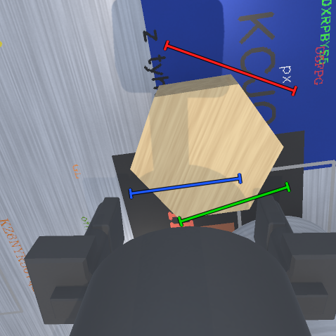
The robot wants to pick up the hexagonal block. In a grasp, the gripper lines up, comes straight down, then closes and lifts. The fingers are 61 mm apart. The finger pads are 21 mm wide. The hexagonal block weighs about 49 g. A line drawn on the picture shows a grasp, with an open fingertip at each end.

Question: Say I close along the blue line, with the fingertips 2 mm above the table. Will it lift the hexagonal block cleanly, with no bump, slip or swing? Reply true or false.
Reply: false
